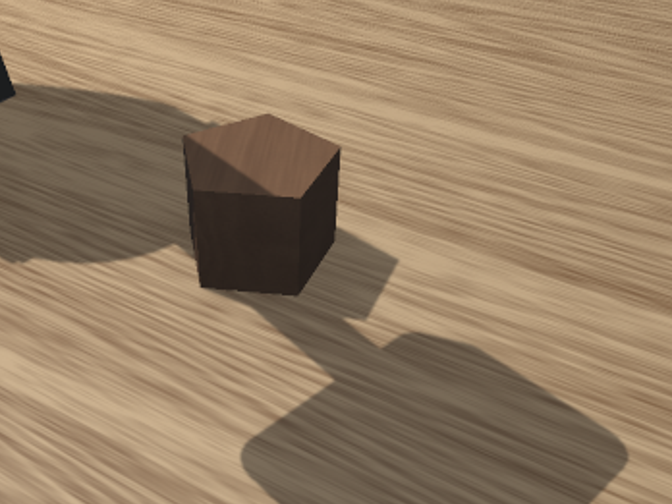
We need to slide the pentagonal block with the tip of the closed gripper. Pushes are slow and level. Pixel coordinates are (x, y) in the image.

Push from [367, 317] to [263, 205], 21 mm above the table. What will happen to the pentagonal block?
It slides along with almost no turn.
